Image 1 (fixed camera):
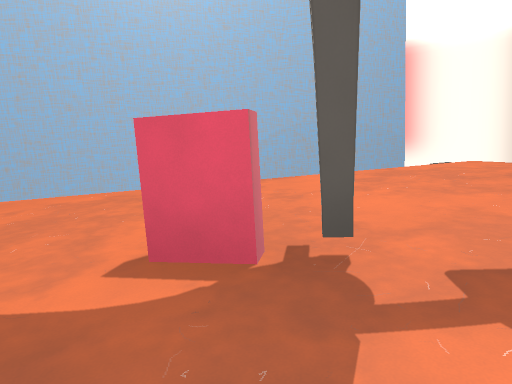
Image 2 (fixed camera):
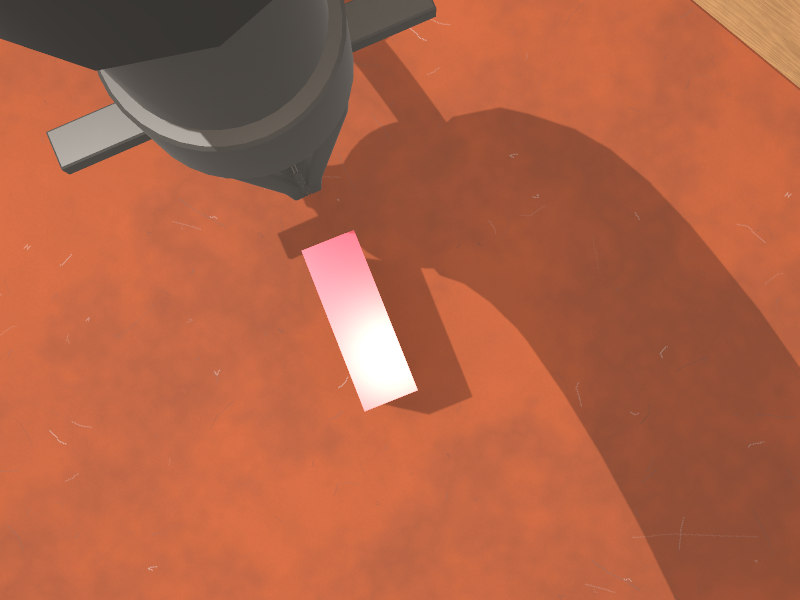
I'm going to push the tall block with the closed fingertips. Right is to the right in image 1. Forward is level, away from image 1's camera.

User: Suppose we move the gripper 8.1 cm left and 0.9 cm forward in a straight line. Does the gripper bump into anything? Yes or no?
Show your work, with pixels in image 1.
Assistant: Path of the gripper's tip: [337, 233] to [170, 237]
Height above the table: 1.1 cm to 1.1 cm
After 3.0 cm, a finger hits the tall block at [256, 120].
Answer: Yes
